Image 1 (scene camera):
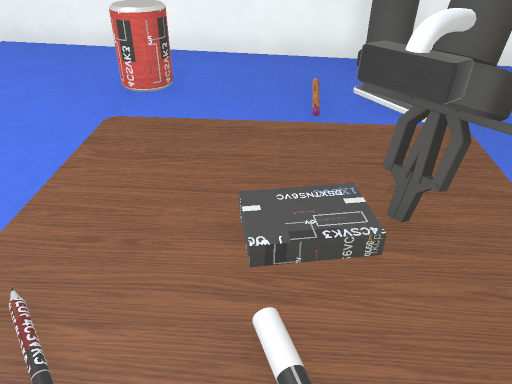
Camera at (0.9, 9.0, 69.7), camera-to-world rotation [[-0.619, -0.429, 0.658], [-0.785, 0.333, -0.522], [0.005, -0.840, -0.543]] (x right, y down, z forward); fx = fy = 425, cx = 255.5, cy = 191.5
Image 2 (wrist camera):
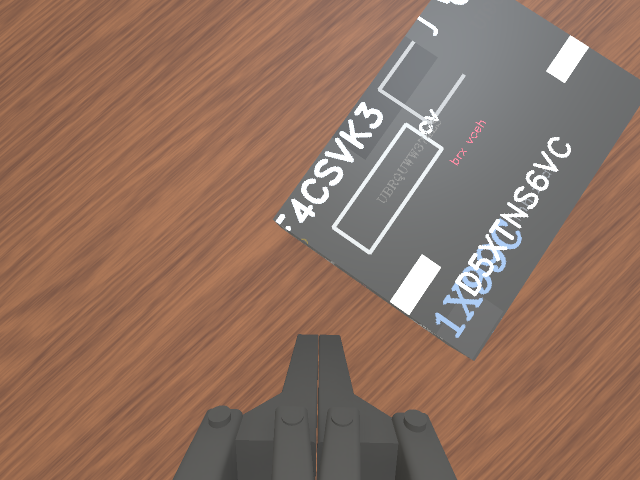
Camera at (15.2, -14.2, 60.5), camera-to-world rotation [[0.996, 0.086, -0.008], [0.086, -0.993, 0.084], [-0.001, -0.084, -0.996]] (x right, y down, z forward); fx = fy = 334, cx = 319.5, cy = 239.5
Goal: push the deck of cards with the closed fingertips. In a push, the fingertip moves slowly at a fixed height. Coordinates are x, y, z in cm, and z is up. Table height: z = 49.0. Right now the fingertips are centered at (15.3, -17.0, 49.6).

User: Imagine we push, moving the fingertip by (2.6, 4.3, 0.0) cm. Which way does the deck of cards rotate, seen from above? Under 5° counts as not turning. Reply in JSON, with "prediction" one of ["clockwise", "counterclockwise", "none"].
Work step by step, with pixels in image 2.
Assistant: The push goes from (318, 354) to (407, 228).
In image 2, it goes mostly up.
The center of mass is at (452, 162). Projected to the push's height, it's at (447, 166).
The push's line passes through the center of mass.
Pushing up, through the center of mass, slides it with almost no turn.
Answer: {"prediction": "none"}

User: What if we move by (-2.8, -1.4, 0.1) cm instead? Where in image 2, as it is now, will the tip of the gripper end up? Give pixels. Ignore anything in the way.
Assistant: (224, 391)
